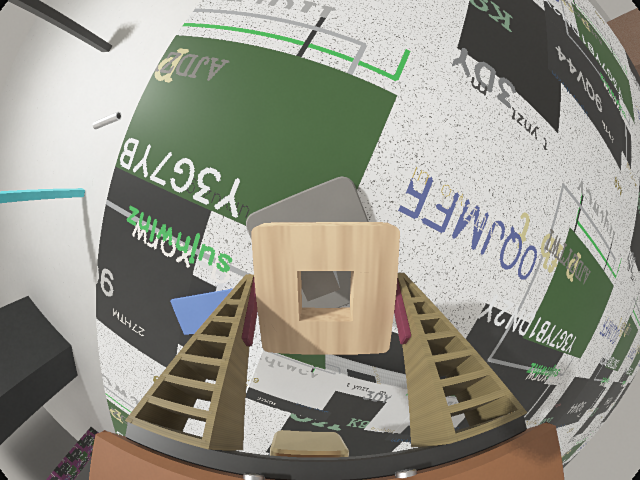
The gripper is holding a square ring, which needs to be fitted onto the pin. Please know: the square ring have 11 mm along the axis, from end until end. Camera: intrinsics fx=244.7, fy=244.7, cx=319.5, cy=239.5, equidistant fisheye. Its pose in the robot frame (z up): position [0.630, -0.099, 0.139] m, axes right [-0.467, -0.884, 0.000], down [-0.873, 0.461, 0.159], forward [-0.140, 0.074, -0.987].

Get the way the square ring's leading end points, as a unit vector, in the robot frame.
[0.00, -0.04, -1.00]
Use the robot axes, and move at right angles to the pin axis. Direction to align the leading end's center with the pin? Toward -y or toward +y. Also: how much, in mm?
+y, 3.1 mm
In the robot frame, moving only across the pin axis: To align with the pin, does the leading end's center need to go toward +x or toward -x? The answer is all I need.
+x
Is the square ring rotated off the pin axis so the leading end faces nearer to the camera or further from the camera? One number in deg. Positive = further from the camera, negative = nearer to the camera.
-1
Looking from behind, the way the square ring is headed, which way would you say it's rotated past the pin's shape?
Clockwise.
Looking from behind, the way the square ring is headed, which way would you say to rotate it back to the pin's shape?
Counterclockwise.
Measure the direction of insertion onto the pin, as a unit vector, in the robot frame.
[0.00, 0.00, -1.00]
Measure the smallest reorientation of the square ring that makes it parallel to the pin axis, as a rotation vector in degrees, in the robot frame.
[2, 0, 0]
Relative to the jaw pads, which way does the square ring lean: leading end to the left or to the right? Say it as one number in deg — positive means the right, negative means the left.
+2
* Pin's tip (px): [317, 280]
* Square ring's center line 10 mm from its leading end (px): [325, 295]
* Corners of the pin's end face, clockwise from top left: [293, 270], [327, 257], [340, 289], [307, 301]
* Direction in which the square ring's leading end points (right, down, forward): [0.03, -0.18, 0.98]
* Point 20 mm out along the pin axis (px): [316, 298]
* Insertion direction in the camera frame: [0.00, -0.16, 0.99]
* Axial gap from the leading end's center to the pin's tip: 7.3 mm
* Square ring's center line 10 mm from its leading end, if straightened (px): [326, 295]
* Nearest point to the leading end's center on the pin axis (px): [317, 286]
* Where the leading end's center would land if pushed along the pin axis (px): [325, 279]
